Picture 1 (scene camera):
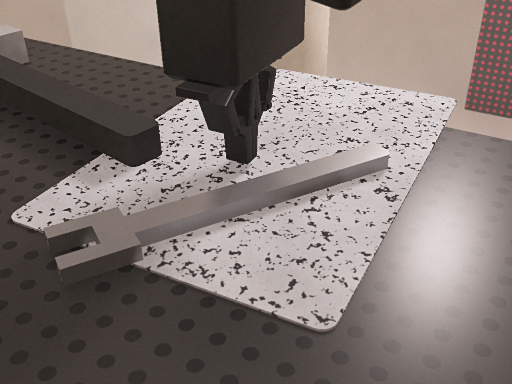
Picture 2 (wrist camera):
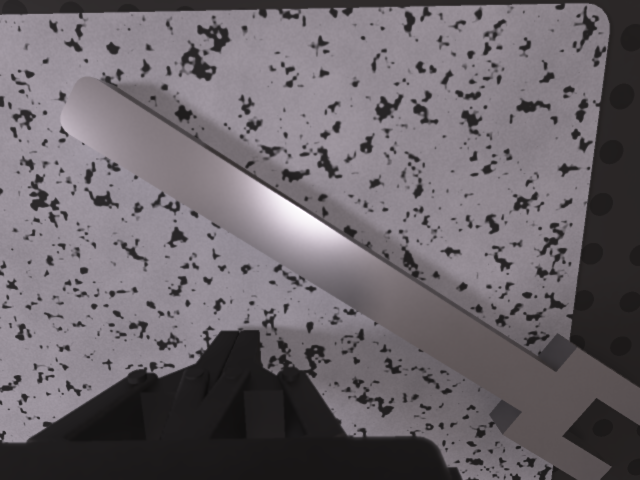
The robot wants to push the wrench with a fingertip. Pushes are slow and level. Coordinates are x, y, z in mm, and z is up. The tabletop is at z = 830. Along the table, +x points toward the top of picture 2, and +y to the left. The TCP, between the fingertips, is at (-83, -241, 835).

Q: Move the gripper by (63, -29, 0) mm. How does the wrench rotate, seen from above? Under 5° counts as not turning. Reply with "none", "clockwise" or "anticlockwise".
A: clockwise

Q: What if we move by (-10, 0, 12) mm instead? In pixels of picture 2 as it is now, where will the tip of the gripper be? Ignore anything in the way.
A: (234, 398)
